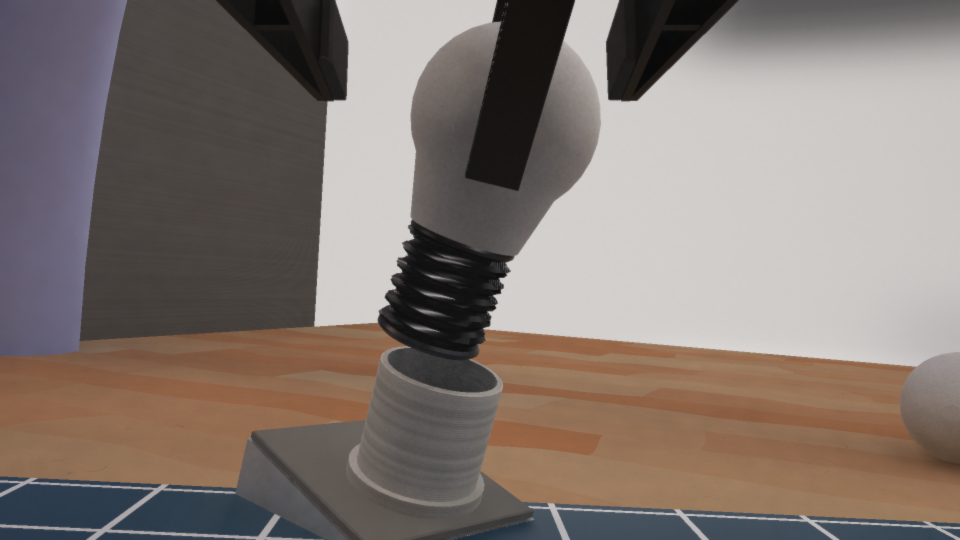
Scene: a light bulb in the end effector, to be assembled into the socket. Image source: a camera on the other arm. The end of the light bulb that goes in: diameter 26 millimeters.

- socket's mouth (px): (442, 369)

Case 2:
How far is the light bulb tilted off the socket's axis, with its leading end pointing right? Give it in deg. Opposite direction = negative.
-6
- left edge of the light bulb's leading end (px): (380, 321)
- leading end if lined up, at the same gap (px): (450, 337)
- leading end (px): (427, 338)

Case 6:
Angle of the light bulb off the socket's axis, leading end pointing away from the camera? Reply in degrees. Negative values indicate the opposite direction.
-1
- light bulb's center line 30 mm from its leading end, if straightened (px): (458, 214)
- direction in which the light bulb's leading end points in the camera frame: [-0.33, 0.92, 0.18]

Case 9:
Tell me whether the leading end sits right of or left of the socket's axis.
left
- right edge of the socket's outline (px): (497, 382)

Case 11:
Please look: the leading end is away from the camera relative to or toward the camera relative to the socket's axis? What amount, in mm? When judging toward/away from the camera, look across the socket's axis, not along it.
toward, 5.1 mm

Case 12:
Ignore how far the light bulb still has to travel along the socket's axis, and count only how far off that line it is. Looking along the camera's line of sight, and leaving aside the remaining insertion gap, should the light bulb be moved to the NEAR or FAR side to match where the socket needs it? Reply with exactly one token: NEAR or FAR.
FAR

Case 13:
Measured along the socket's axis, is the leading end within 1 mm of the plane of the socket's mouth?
no
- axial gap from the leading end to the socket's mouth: 8.2 mm
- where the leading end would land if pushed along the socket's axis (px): (419, 370)
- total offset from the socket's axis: 7.3 mm
